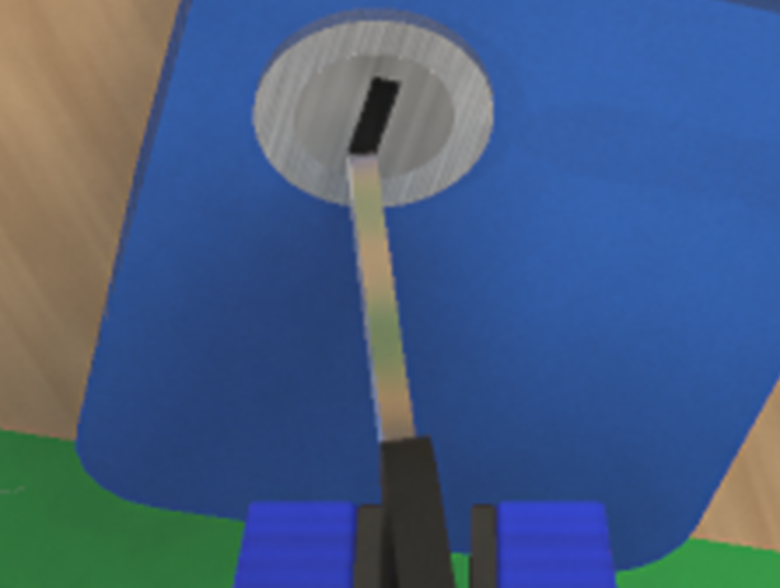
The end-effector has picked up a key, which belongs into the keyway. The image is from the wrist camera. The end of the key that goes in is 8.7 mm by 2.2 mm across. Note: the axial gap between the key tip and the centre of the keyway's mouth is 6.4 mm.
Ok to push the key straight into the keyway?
Not yet. Swing the key's rear end 6.7° left, pivoting on its tip. Turn it 17.0° clockwise, as seen from its rear end. Shift the key 1 mm right. Then slide it straight in.
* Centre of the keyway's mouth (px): [374, 117]
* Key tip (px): [360, 165]
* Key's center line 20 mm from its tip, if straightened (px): [355, 356]
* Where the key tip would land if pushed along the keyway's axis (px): [362, 115]
